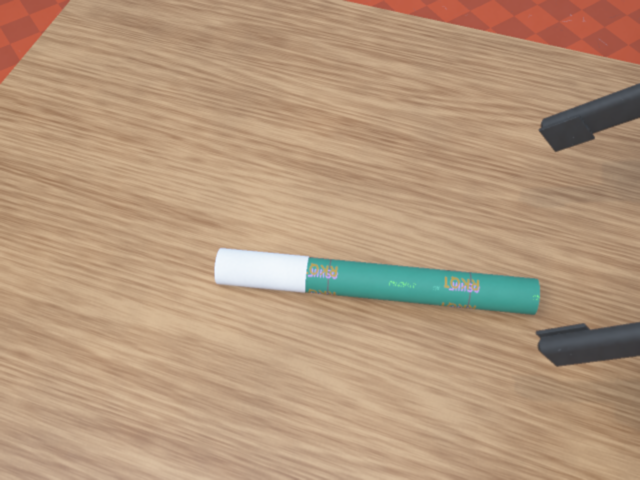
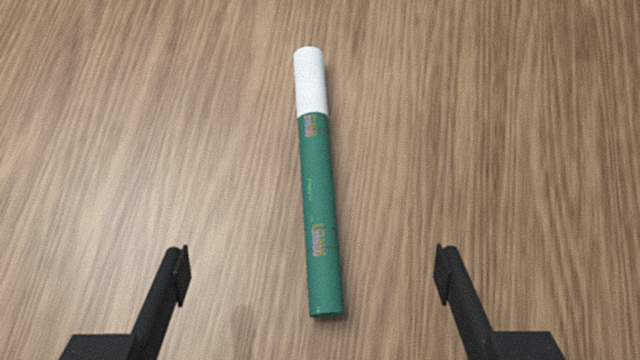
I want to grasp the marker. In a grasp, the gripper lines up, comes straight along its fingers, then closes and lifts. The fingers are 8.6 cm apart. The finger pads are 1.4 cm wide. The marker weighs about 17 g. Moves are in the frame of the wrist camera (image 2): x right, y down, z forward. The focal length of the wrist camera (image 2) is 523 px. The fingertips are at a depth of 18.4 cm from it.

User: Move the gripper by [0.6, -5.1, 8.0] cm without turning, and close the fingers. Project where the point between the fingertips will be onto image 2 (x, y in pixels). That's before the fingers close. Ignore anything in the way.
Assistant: [326, 134]

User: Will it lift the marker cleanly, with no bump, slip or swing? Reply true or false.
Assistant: true
